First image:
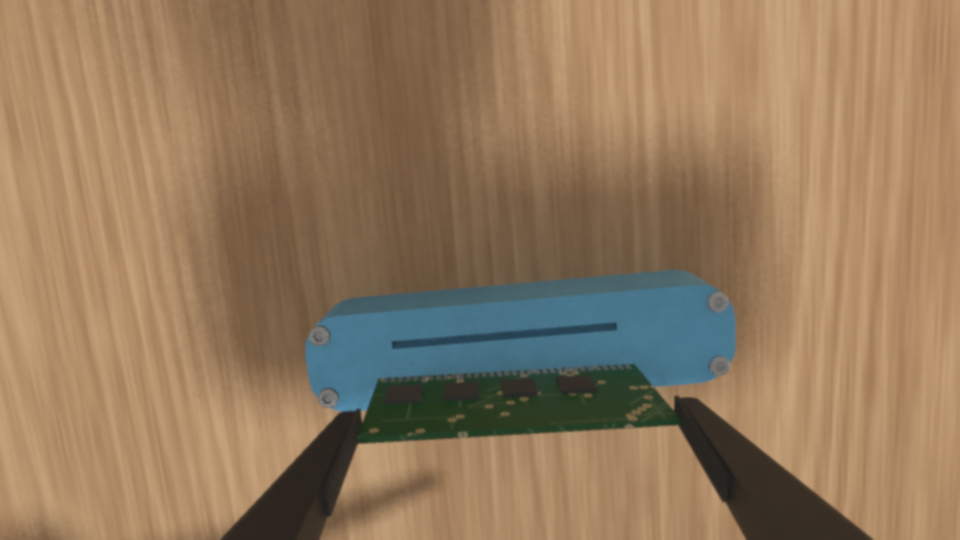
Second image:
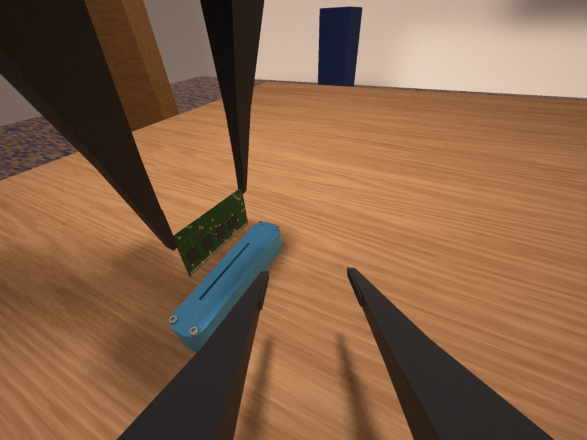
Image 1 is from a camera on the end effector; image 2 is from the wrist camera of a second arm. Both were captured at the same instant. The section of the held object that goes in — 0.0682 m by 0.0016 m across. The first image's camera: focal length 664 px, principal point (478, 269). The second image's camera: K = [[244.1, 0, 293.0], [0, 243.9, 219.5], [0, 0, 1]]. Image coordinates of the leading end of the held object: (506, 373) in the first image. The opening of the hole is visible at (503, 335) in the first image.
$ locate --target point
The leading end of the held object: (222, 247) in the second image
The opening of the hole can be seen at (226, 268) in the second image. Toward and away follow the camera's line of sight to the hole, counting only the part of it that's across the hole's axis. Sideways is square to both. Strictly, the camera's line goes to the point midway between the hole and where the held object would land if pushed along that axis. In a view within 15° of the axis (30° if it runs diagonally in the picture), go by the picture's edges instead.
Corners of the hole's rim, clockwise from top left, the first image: (392, 341), (615, 322), (615, 330), (393, 349)
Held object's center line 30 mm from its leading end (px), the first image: (516, 416)
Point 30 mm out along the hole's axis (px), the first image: (506, 367)
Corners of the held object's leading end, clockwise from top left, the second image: (190, 275), (246, 225), (247, 225), (192, 275)
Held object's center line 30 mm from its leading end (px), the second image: (214, 217)
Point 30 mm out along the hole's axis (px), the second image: (219, 244)
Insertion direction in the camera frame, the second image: [0.04, 0.77, 0.63]
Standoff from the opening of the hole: 27.5 mm
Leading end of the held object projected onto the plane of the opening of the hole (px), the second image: (229, 269)
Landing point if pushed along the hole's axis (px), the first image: (504, 343)
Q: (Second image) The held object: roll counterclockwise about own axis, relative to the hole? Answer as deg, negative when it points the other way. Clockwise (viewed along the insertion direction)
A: -2
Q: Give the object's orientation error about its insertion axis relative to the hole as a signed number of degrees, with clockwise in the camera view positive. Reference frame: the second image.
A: 2°
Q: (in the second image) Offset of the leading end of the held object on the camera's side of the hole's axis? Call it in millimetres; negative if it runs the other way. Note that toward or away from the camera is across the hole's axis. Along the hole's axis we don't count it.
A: 1.9
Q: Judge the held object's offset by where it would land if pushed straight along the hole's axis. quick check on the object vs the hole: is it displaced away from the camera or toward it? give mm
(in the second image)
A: toward the camera, 1.9 mm
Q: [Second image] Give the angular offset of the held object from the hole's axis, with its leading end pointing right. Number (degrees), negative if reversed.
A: -1
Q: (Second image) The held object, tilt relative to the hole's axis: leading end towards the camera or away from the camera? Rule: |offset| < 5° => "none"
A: none
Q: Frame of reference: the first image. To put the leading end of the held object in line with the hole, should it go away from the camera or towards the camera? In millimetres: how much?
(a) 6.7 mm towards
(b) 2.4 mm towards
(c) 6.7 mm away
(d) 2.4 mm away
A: b
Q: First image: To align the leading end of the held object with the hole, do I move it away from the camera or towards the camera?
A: Towards
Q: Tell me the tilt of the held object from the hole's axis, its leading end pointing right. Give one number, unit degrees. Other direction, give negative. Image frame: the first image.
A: -2
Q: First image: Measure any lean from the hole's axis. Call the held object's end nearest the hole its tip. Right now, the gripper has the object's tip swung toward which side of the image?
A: Left
